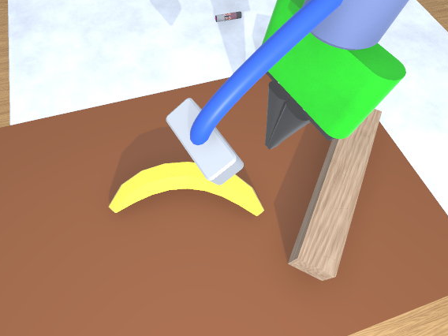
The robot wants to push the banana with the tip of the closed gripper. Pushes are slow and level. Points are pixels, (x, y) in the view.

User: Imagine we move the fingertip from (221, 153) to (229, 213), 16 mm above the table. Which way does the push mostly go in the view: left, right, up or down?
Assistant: down

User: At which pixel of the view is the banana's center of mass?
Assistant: (187, 182)

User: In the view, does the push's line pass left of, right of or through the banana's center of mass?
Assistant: Right of it

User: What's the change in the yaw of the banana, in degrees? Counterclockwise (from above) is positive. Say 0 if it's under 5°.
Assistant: -33
